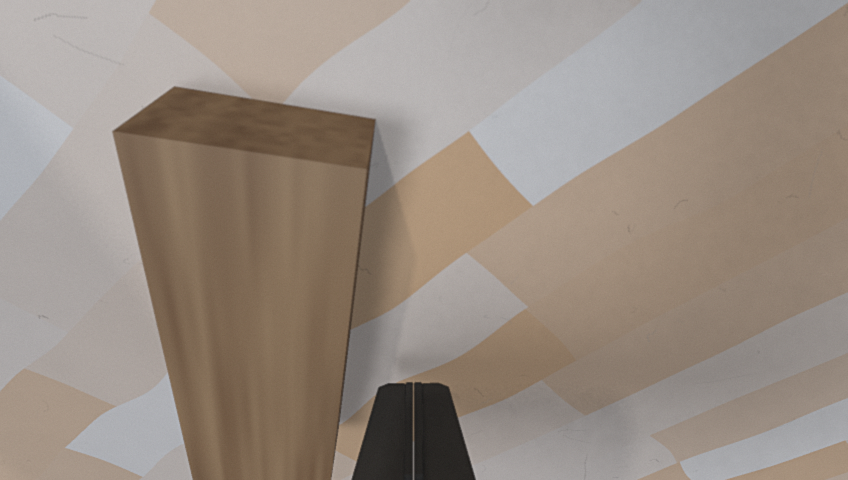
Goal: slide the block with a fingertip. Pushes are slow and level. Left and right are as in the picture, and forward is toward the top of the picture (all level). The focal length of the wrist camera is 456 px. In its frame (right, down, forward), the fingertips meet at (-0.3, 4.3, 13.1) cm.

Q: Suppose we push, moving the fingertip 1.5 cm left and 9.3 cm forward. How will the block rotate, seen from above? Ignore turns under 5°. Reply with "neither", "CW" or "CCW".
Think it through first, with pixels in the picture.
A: The push goes from (413, 390) to (317, 49).
In the picture, it goes mostly up.
The center of mass is at (268, 332). Projected to the push's height, it's at (270, 327).
The push's line passes right of the center of mass.
Pushing up, right of the center of mass, turns it counterclockwise.
Answer: CCW
